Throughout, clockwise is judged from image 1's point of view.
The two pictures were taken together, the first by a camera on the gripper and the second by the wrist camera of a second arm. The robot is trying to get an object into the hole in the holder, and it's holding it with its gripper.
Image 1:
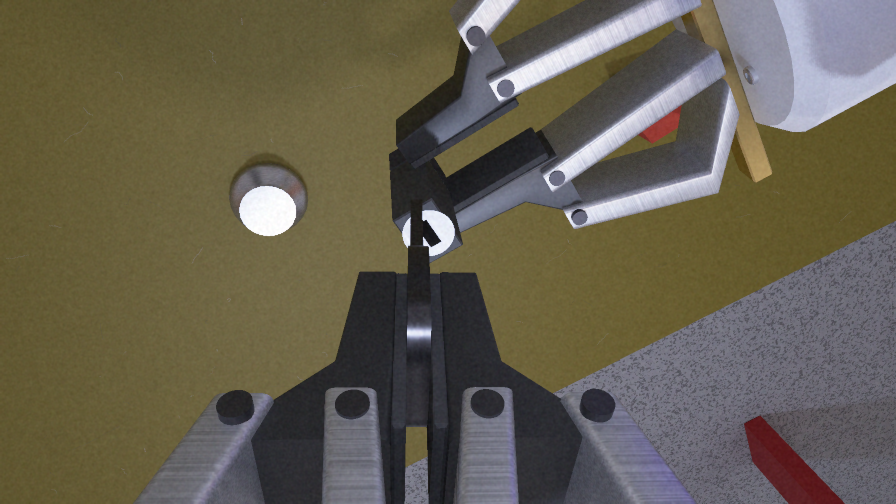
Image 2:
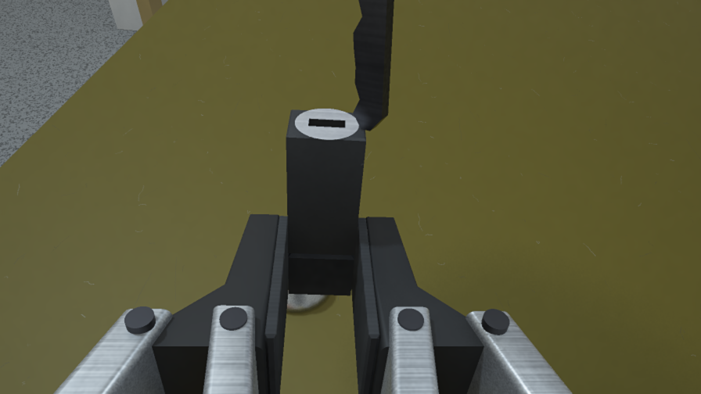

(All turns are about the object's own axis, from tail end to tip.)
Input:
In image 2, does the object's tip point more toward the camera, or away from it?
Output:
away
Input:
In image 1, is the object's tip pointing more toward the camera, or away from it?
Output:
away
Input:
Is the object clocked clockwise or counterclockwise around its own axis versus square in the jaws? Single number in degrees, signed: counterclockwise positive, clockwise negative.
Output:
0
